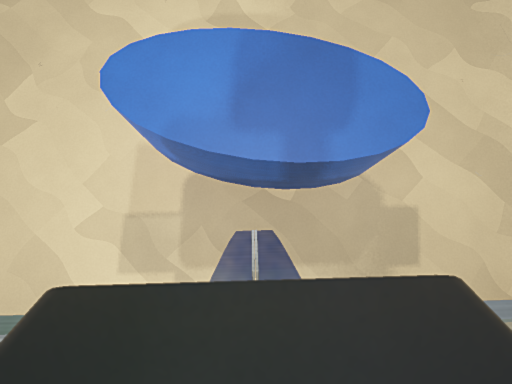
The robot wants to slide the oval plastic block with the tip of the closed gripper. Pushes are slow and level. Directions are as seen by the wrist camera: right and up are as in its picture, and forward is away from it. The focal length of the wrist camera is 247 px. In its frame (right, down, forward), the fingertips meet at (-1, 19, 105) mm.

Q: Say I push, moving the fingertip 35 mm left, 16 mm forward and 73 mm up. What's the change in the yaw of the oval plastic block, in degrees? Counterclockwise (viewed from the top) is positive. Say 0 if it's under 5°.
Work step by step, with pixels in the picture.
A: The push goes from (254, 235) to (184, 82).
In the picture, it goes mostly up.
The center of mass is at (260, 118). Projected to the push's height, it's at (260, 124).
The push's line passes left of the center of mass.
Pushing up, left of the center of mass, turns it clockwise.
Answer: -35

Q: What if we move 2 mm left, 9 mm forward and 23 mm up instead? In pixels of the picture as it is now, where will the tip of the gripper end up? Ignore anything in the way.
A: (249, 183)
